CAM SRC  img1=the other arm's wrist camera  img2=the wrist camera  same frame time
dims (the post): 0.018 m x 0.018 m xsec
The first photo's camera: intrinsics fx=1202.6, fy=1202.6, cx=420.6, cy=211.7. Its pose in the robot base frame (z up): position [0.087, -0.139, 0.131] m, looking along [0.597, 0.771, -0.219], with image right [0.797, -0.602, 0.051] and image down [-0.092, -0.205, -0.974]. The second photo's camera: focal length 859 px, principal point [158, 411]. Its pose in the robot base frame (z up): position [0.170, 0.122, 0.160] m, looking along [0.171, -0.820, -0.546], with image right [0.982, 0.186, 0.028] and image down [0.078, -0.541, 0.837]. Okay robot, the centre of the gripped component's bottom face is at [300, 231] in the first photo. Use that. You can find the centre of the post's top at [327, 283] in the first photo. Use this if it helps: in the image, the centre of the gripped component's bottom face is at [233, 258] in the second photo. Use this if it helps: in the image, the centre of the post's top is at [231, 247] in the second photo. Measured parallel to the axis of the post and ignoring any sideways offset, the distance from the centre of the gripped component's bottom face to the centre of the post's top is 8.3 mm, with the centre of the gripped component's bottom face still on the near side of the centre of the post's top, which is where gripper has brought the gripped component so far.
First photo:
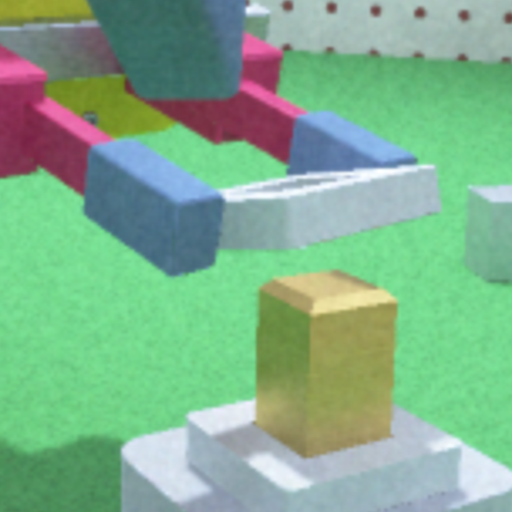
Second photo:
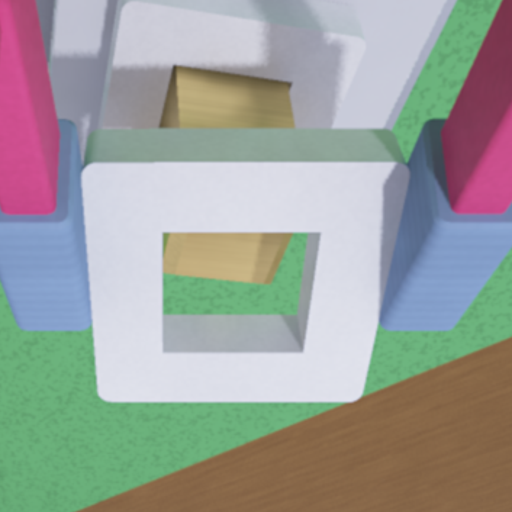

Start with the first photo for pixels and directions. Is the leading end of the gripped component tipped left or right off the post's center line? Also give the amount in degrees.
Right, 10°
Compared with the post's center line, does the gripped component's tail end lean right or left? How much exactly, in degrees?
Left, 10°
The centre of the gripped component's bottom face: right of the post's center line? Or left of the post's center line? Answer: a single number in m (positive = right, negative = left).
-0.0051
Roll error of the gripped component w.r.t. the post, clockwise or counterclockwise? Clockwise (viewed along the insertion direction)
Counterclockwise
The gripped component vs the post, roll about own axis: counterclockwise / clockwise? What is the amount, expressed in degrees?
Counterclockwise, 11°
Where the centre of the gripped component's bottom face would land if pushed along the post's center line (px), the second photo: [228, 214]
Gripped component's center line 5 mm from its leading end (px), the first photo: [296, 204]
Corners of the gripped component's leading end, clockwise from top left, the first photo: [153, 251], [307, 216], [446, 211], [291, 250]
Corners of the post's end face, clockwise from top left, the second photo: [195, 206], [291, 218], [263, 283], [174, 274]
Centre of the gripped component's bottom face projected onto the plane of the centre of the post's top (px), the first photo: [299, 276]
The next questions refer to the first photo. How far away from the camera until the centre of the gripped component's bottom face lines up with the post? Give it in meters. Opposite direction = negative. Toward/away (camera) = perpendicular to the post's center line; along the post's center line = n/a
-0.0043
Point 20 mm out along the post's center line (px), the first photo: [331, 173]
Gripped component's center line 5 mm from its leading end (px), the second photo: [235, 280]
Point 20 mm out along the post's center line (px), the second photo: [242, 356]
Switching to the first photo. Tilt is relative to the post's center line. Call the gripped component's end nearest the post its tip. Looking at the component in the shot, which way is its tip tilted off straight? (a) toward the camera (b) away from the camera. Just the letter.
a
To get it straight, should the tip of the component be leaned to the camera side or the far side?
Lean it 8° to the far side.
